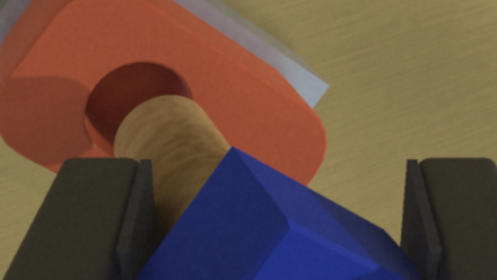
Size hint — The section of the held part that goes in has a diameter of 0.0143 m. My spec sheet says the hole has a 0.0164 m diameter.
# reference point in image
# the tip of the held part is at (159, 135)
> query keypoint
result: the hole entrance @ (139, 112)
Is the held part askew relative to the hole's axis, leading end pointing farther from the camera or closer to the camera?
Closer

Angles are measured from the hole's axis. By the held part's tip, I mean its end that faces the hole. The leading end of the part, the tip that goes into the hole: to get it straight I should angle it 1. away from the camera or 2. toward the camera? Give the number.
1

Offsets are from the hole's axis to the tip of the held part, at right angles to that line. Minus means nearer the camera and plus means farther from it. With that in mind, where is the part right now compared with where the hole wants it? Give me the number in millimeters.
+1 mm

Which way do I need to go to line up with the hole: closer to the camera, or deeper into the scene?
Closer to the camera.

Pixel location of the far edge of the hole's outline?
(156, 156)

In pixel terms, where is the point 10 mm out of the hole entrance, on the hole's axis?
(149, 141)

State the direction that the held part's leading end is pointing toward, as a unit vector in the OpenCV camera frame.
[-0.41, -0.28, 0.87]

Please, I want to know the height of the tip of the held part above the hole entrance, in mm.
7

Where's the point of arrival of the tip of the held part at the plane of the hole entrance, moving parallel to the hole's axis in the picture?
(151, 114)

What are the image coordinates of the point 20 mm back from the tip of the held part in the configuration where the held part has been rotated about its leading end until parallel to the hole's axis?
(188, 206)

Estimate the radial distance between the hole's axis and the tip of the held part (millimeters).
2
